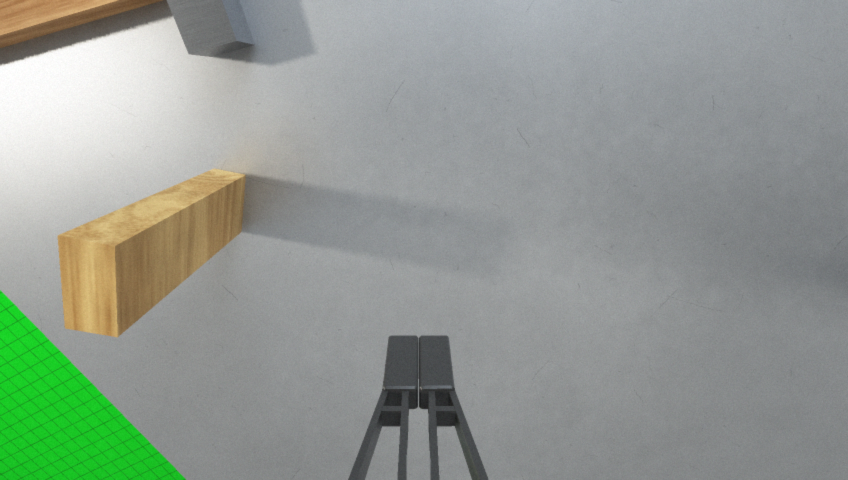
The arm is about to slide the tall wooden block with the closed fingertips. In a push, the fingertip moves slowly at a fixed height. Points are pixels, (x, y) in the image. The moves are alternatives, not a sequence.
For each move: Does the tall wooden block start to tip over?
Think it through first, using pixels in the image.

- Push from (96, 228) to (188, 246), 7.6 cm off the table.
Center of mass: (177, 233)
The push is 7.6 cm up, and the edge of the base is 1.0 cm past the center of mass.
Tipping takes table friction over about 0.1, and most tables have more.
Answer: Yes

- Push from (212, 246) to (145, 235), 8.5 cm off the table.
Center of mass: (177, 233)
The push is 8.5 cm up, and the edge of the base is 1.1 cm past the center of mass.
Tipping takes table friction over about 0.1, and most tables have more.
Answer: Yes
